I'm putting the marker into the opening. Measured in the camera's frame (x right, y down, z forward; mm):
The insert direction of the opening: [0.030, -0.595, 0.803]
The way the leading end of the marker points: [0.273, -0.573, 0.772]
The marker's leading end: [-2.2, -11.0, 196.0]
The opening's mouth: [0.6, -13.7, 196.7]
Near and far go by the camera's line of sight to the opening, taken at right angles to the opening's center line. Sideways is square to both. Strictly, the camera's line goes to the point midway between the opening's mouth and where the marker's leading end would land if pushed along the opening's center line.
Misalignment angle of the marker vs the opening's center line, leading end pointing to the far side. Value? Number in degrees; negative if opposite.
-1
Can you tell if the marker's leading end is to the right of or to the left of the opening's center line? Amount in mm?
2.7 mm left
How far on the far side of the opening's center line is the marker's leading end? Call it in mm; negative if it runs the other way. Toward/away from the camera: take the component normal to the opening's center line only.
1.9
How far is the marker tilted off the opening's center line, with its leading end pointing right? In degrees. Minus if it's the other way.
14
